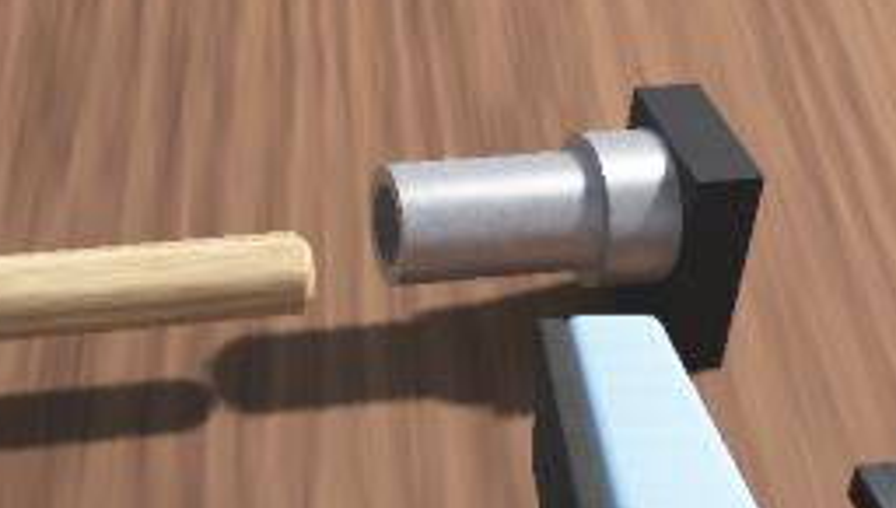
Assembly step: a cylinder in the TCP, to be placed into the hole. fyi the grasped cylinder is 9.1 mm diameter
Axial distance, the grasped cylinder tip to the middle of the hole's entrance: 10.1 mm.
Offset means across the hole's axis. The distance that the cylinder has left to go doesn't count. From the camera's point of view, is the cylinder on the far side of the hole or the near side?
The near side
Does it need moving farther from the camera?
Yes.
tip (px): (307, 272)
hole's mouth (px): (386, 225)
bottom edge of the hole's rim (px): (390, 267)
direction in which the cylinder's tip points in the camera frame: [0.97, -0.07, 0.25]
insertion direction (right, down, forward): [0.97, -0.07, 0.25]
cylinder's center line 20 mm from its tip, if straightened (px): (128, 287)
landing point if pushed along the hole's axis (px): (395, 264)
